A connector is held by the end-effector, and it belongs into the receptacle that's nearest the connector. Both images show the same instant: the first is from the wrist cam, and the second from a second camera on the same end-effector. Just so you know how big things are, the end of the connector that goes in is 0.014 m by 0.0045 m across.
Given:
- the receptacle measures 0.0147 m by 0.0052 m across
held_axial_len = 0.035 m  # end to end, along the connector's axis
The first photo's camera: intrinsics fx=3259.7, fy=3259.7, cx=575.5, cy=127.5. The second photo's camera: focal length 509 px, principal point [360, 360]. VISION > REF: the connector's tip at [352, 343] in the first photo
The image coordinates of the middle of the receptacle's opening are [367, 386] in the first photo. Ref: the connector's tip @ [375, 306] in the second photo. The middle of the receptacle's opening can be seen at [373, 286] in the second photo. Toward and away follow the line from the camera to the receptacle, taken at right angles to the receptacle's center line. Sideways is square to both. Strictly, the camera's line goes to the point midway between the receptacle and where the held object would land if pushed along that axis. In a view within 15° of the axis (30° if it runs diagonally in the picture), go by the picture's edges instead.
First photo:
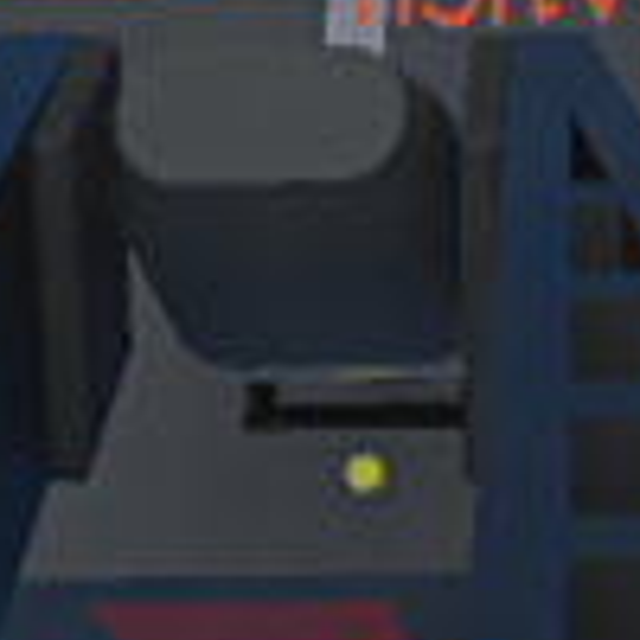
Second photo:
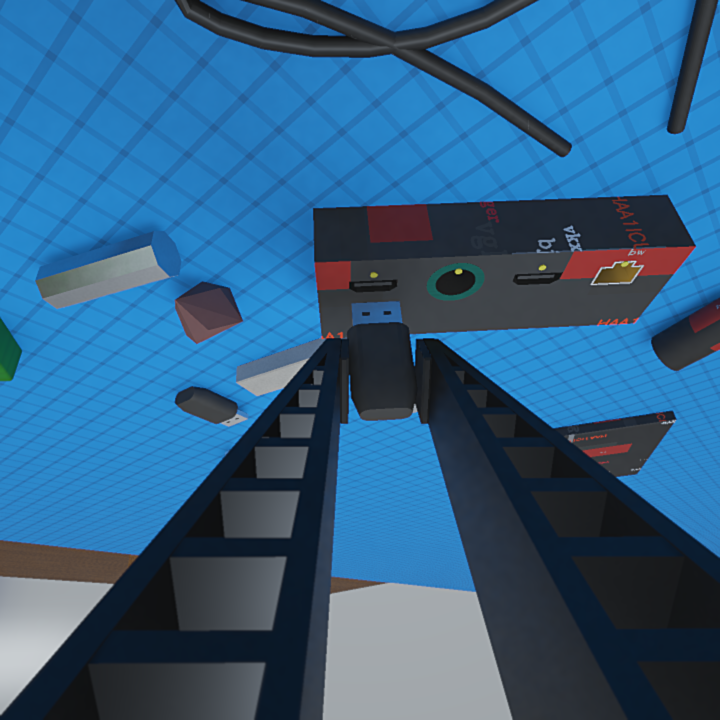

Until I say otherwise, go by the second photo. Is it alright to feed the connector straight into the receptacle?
Yes. It's lined up and straight, so push it straight in.
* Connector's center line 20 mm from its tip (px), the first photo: [304, 223]
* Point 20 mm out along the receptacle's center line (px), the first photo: [323, 275]
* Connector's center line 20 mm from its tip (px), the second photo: [381, 364]
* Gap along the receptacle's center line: 7.4 mm
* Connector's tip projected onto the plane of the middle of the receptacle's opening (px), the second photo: [373, 286]
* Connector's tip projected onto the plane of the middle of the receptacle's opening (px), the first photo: [367, 382]
